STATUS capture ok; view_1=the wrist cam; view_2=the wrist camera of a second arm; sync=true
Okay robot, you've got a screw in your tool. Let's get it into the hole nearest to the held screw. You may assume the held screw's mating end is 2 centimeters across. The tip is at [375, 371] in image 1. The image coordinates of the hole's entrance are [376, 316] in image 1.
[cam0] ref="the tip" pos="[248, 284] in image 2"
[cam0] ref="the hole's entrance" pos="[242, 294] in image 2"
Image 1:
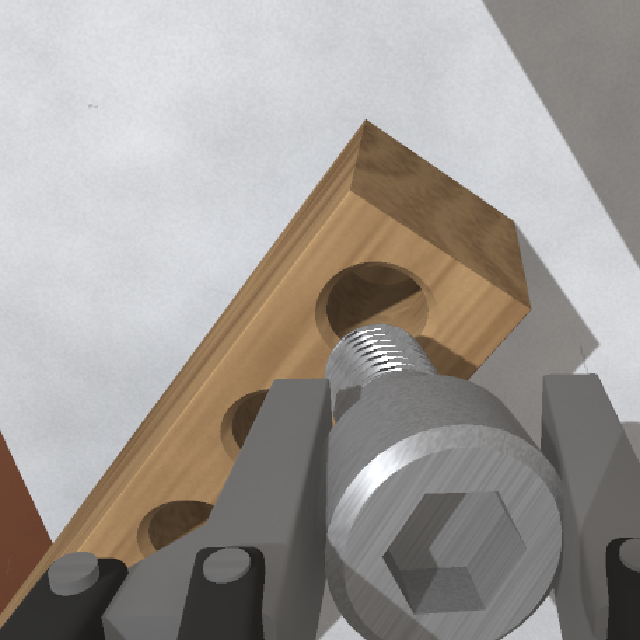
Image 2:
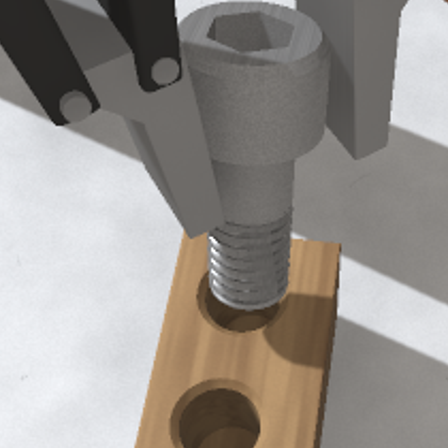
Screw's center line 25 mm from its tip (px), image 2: [249, 201]
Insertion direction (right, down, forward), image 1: [-0.03, -0.43, 0.90]
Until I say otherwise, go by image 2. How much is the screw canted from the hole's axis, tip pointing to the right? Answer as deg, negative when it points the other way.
-7
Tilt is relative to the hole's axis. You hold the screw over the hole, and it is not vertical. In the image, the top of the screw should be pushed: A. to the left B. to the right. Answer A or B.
A
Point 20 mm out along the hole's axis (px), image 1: [370, 374]
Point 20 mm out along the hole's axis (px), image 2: [235, 253]
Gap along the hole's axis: 12.1 mm
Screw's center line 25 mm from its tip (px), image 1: [399, 424]
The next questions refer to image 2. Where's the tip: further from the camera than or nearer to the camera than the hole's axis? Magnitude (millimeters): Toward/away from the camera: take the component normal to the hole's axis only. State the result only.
4.5 mm nearer
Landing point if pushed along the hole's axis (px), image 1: [379, 337]
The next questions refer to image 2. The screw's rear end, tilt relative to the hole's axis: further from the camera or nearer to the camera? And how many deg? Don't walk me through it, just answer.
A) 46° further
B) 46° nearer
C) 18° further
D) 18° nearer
C
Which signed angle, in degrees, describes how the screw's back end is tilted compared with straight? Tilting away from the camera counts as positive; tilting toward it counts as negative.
+18°
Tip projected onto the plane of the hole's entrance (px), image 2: [252, 308]
